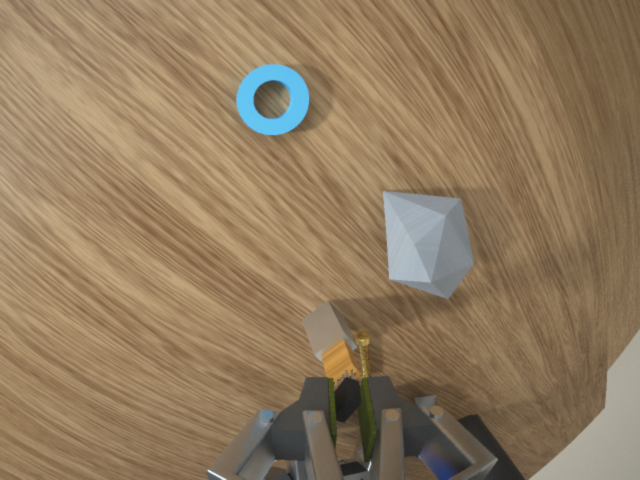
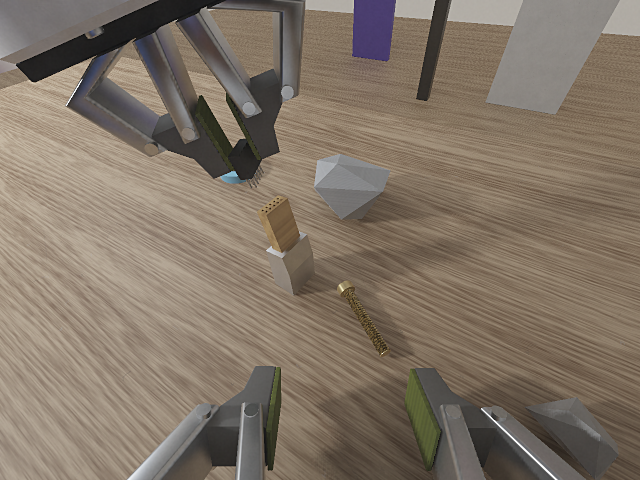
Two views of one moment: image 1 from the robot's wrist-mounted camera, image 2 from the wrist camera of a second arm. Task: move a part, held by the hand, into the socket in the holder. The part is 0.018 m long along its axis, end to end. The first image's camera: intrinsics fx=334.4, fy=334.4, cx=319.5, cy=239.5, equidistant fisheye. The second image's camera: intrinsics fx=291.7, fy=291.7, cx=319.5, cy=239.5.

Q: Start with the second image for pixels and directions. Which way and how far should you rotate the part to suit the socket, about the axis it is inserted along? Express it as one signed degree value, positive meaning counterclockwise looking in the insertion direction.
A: -25°

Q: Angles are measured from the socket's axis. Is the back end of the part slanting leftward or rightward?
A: It slants leftward.

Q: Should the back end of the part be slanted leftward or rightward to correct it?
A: It should be slanted rightward.

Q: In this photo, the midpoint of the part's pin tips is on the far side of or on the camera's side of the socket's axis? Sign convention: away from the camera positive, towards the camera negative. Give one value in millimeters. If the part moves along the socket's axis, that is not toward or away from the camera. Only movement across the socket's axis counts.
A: +8.2

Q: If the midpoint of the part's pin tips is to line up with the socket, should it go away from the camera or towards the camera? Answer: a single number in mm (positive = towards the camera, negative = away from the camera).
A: +8.2

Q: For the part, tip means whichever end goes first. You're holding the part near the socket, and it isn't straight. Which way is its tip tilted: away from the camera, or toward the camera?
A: away

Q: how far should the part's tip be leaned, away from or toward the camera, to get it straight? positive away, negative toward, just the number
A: -6°

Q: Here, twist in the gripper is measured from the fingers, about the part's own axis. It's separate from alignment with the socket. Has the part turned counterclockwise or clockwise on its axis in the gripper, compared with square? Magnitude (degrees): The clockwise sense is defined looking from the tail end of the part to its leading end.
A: Clockwise, 25°

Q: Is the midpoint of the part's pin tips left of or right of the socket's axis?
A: Left

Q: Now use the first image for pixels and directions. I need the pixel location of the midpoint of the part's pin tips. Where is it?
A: [342, 379]

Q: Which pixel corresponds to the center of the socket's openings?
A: [344, 378]

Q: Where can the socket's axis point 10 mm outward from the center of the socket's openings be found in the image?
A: [349, 392]

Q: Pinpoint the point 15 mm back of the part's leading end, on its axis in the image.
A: [345, 405]

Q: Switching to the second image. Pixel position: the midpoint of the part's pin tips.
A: [257, 180]

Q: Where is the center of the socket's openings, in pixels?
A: [272, 204]

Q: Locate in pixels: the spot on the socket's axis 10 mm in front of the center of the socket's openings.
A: [265, 186]

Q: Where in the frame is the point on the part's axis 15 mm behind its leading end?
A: [242, 153]

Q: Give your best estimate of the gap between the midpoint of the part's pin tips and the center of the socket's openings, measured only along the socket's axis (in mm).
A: 10.3 mm

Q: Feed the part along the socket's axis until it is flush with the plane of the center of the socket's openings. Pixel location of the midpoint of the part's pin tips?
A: [264, 198]

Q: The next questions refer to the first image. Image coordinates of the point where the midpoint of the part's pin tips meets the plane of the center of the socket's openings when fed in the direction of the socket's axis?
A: [338, 365]

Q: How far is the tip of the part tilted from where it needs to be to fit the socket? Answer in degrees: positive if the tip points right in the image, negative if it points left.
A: +8°

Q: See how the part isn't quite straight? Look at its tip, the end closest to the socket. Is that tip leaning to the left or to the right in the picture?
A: Right
